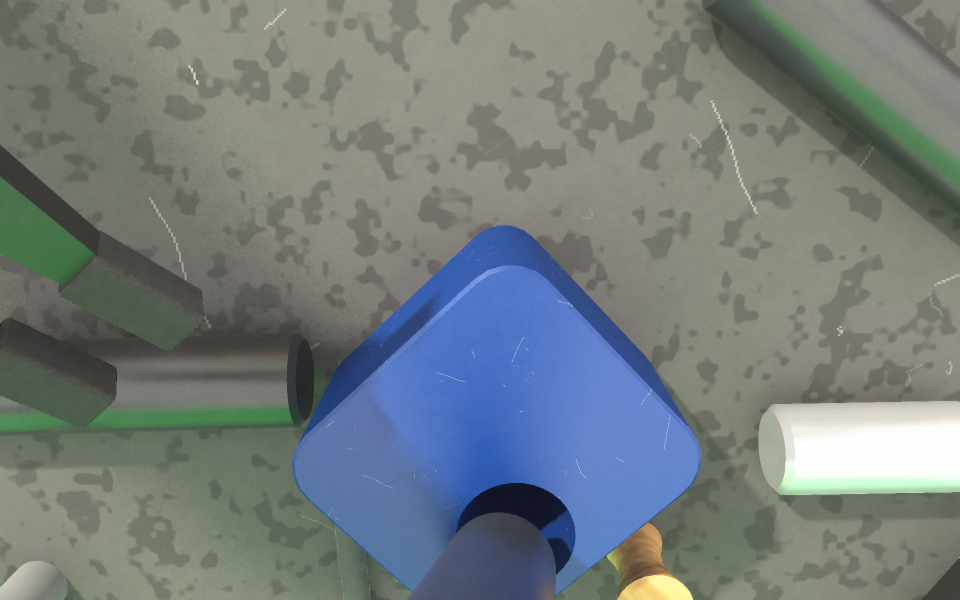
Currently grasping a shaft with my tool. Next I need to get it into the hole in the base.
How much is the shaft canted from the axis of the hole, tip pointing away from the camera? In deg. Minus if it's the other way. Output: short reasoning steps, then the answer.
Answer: If it were straight, the shaft would be seen about 34° from end-on
It's seen about 13° from end-on
Its rear end leans 34 - 13 = 21° towards the camera, so its tip points away from the camera
Answer: 21

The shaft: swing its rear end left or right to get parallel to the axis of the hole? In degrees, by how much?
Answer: right, 4 degrees

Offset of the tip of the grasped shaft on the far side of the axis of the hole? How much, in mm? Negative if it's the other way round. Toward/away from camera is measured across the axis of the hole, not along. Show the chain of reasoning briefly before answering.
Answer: Tip at [500, 568], hole at [515, 537]
Gap along the axis ≈ 4.6 mm
Pushed straight in, it lands at [499, 557]
Its miss has a component of 19.5 px away from the camera
Scale that way ≈ 3.51 px/mm
Offset = 19.5 / 3.51 = 5.6 mm
Answer: 5.6

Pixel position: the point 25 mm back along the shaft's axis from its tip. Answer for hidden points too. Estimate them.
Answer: [491, 593]

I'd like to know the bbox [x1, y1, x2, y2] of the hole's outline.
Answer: [456, 483, 575, 588]

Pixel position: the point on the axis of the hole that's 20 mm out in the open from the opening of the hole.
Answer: [519, 585]
